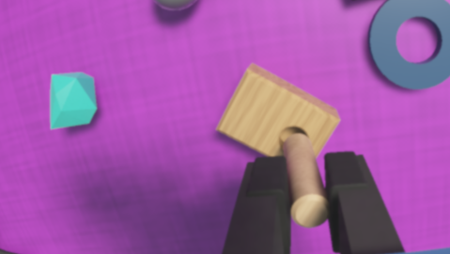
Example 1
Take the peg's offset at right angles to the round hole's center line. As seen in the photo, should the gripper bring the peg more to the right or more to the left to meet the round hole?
It should bring it more to the left.
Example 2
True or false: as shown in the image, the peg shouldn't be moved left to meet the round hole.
False
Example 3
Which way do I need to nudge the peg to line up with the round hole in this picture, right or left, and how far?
Left, 1.6 mm
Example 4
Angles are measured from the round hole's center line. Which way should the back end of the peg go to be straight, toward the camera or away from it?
Toward the camera, by 2°.
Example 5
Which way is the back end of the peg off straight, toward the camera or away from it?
Away from the camera, by 2°.
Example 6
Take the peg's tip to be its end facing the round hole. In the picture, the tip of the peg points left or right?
left
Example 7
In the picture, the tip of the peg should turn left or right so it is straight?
right
